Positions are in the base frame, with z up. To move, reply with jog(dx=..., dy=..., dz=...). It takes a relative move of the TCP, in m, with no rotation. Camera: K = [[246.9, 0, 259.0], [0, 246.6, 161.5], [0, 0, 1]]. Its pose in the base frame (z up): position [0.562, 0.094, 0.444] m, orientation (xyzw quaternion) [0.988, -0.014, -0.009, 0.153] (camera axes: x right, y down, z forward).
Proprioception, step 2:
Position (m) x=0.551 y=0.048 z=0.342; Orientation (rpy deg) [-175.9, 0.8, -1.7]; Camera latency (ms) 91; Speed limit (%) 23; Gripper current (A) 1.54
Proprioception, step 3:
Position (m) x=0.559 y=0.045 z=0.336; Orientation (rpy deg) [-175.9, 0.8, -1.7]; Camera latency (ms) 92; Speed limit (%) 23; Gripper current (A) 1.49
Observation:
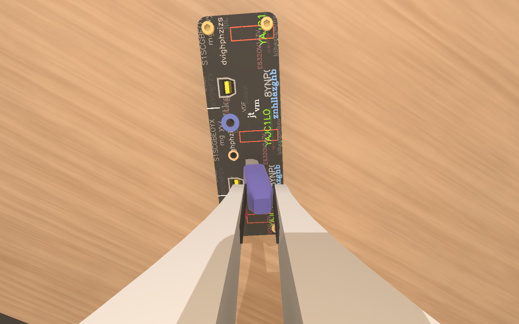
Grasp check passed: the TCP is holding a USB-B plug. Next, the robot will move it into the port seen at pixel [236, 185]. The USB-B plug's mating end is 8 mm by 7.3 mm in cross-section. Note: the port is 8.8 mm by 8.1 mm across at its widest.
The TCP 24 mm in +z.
jog(dx=0.000, dy=0.000, dz=0.024)

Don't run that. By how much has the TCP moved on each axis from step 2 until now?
x=0.008 y=-0.003 z=-0.006
